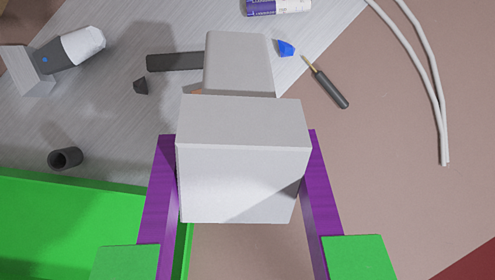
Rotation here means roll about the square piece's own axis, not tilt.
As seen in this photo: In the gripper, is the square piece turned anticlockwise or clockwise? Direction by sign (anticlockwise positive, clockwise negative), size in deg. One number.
-6
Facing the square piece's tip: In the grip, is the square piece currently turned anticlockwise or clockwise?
anticlockwise
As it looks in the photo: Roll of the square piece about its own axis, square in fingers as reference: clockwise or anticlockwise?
clockwise
